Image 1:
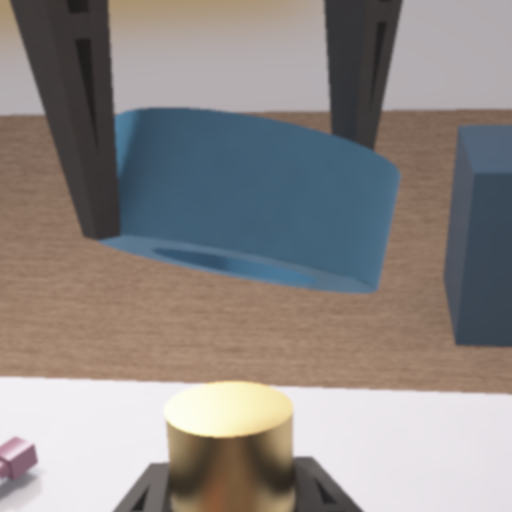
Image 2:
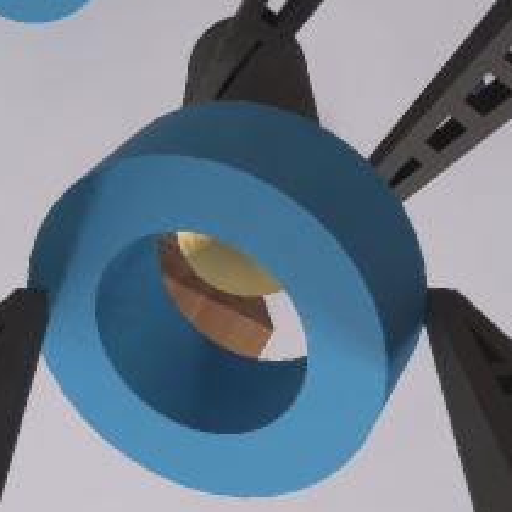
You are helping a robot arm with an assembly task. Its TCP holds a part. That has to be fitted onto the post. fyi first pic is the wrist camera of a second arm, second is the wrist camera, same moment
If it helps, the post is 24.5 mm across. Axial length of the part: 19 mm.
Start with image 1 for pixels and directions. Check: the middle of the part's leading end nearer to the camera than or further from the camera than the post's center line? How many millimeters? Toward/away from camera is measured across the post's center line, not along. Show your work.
Image 1: leading end at (234, 266), post at (229, 407)
Image 2: leading end at (253, 268), post at (252, 225)
Let g be the gap along the axis, d the offset away from image 1's camera, and s the offset to the right in image 1
s ≈ 2.1 mm
In image 1 it looks 24.3 mm out along the axis: 0.91 g + 0.41 d = 24.3
In image 2 it looks 0.0 mm across the axis (right is positive): -0.64 d - 0.77 s = 0.0
Solving: g = 27.8 mm, d = -2.5 mm
So: 2.5 mm nearer

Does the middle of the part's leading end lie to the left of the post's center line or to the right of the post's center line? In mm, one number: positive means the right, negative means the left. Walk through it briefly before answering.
Leading end at (234, 266), post at (229, 407)
Gap along the axis ≈ 27.8 mm
Pushed straight on, it lands at (240, 412)
Its miss has a component of 11.0 px to the right
Scale that way ≈ 5.31 px/mm
Offset = 11.0 / 5.31 = 2.1 mm
So: 2.1

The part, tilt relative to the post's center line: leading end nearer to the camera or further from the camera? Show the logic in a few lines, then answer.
If it were straight, the part would be seen about 75° from end-on
It's seen about 95° from end-on
Its tail end leans 95 - 75 = 20° further from the camera, so its leading end points nearer to the camera
So: nearer
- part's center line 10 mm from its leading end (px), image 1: (245, 208)
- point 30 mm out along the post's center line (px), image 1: (222, 251)
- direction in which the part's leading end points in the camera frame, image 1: [-0.18, 0.98, 0.09]
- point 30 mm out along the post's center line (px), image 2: (255, 296)
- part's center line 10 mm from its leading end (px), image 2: (226, 302)
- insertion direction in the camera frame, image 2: [0.00, -0.34, 0.94]
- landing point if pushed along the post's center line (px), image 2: (251, 206)

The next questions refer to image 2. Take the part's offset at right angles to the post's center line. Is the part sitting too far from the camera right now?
No

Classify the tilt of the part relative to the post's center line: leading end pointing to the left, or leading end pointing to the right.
right

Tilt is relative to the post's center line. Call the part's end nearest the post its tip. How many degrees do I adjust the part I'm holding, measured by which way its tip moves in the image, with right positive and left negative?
-23°
